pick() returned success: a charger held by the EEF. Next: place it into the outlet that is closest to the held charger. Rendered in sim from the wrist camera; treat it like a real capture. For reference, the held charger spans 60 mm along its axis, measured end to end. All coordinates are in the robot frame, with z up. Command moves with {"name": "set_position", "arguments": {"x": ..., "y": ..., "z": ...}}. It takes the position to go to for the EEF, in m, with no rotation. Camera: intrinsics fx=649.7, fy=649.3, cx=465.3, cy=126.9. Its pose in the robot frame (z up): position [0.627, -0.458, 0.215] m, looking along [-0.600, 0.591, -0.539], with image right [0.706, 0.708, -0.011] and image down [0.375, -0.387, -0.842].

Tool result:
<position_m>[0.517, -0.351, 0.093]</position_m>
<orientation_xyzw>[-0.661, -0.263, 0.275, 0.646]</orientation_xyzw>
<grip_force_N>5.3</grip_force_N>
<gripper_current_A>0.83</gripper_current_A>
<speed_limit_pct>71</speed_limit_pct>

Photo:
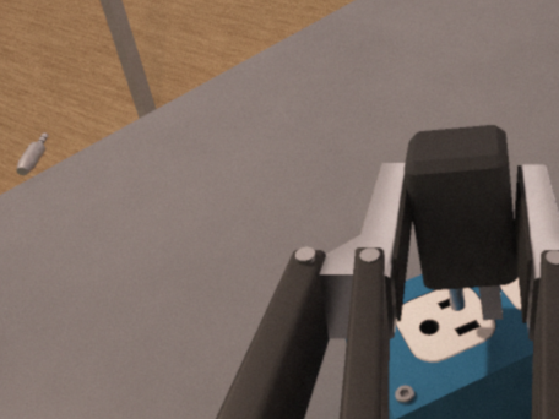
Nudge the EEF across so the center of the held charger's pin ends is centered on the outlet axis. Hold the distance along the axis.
{"name": "set_position", "arguments": {"x": 0.507, "y": -0.356, "z": 0.093}}
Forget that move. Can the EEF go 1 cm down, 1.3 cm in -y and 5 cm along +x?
{"name": "set_position", "arguments": {"x": 0.567, "y": -0.364, "z": 0.083}}
